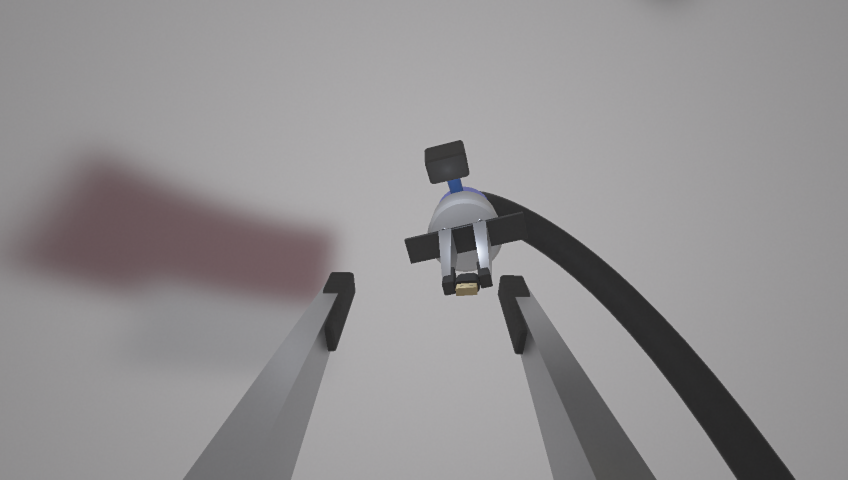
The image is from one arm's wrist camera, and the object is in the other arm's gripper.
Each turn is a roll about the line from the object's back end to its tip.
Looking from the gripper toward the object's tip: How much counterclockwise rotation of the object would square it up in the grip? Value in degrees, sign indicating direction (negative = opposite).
-8
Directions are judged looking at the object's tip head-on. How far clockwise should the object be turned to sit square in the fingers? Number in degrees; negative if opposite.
-8
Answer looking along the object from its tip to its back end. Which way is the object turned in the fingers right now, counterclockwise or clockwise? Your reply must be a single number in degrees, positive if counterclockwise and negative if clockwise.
-8
